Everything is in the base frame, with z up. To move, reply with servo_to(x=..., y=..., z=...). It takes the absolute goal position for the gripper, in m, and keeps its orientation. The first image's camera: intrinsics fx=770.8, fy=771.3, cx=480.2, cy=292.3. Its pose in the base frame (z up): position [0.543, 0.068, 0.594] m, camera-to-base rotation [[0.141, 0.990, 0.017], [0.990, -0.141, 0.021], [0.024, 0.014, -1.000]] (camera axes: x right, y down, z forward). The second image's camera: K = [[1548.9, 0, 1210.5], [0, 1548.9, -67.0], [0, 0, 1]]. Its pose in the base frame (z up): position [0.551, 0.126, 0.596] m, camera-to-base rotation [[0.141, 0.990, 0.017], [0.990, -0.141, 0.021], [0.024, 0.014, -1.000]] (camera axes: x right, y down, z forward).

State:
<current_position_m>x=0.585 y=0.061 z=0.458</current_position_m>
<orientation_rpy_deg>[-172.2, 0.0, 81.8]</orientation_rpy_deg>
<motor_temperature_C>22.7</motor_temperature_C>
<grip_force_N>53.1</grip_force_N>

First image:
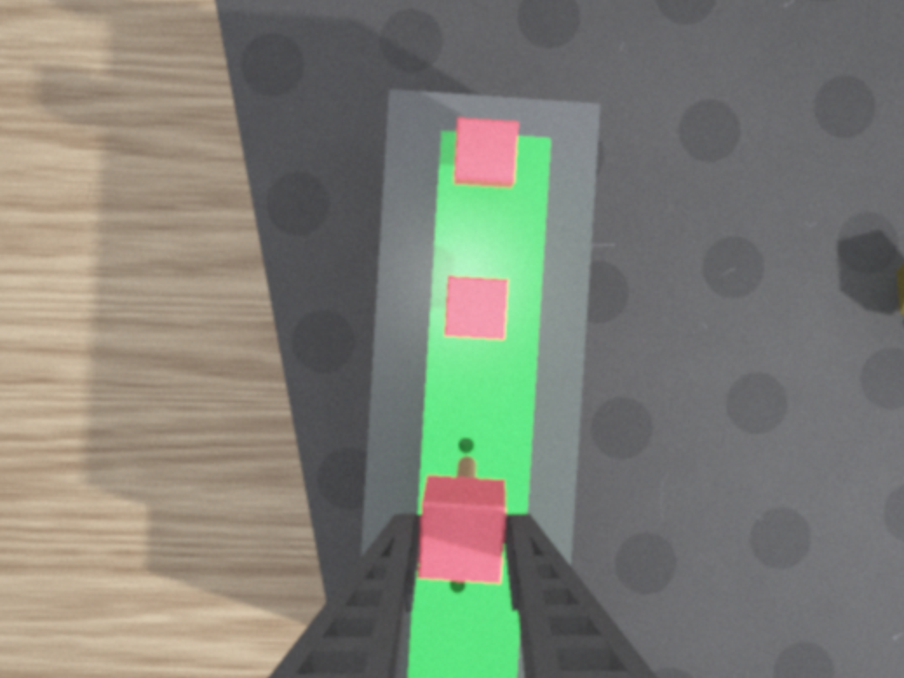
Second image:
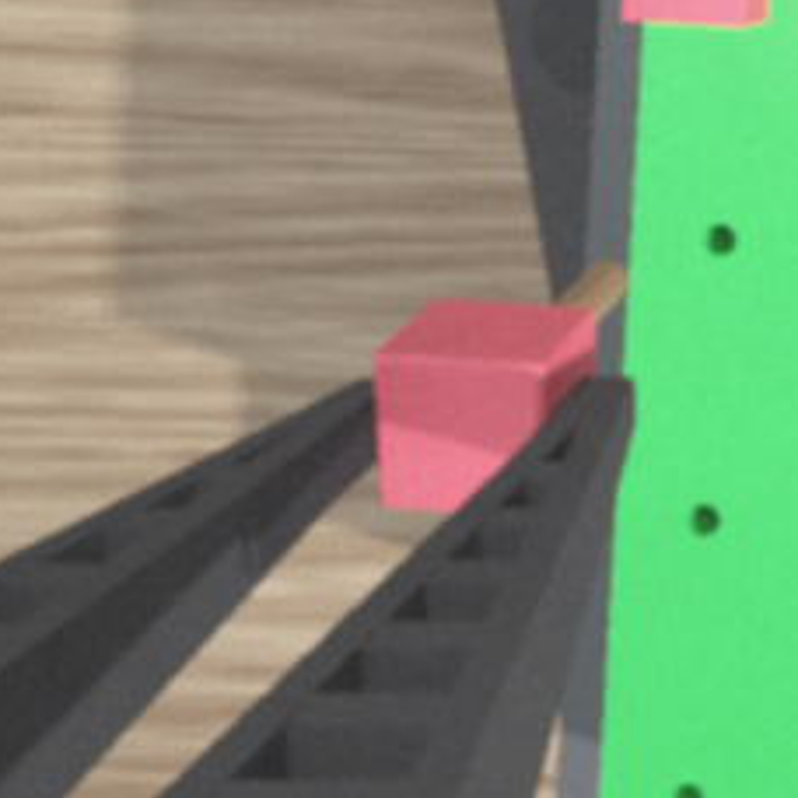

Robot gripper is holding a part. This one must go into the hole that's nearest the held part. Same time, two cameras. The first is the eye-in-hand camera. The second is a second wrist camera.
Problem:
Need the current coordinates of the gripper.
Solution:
x=0.585 y=0.061 z=0.458
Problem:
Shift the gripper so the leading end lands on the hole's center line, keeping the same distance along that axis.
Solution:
servo_to(x=0.589, y=0.060, z=0.458)
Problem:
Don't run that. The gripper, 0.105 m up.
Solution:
servo_to(x=0.585, y=0.061, z=0.563)
